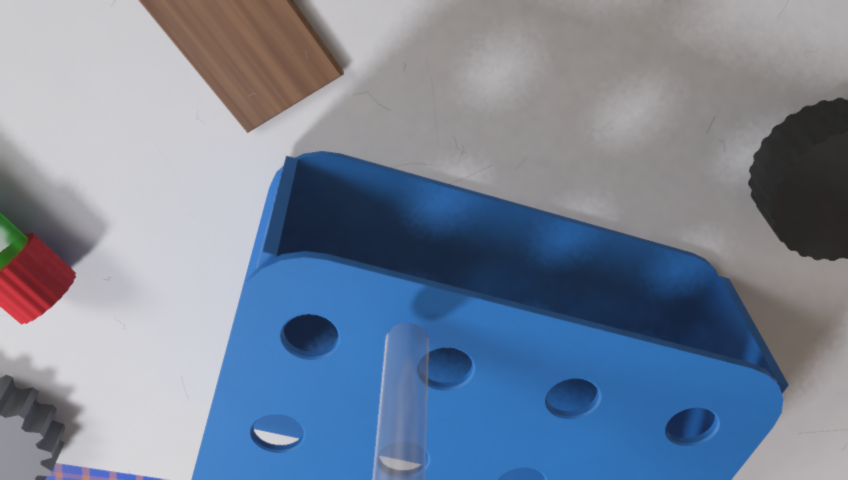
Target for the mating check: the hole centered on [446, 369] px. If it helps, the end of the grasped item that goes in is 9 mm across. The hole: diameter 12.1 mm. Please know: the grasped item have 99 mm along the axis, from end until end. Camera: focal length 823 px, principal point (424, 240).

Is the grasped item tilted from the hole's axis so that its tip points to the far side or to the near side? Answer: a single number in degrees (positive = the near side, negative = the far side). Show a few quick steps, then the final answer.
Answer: Tip at (407, 337)
30 mm back along its center line: (400, 447)
If it were straight, that would be at (408, 447)
The difference has a component of 0.0 px to the far side
At about 3.88 px/mm, that's 0.0 / 3.88 = 0.0 mm
Its tail end leans asin(0.0 / 30) = 0° that way
=> 0
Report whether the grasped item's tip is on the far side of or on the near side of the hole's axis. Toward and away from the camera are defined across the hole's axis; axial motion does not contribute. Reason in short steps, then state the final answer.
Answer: Tip at (407, 337), hole at (446, 369)
Gap along the axis ≈ 4.9 mm
Pushed straight in, it lands at (407, 322)
Its miss has a component of 48.0 px to the near side
Scale that way ≈ 3.47 px/mm
Offset = 48.0 / 3.47 = 13.8 mm
=> near side
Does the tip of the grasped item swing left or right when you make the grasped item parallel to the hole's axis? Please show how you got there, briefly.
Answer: Tip at (407, 337)
30 mm back along its center line: (400, 447)
If it were straight, that would be at (408, 447)
The difference has a component of 7.9 px left
At about 5.59 px/mm, that's 7.9 / 5.59 = 1.4 mm
Its tail end leans asin(1.4 / 30) = 3° that way, so its tip points right
=> left
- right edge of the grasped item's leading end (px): (426, 337)
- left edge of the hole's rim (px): (419, 370)
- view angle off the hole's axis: 43°
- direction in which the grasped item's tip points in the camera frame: [0.02, -0.56, 0.83]
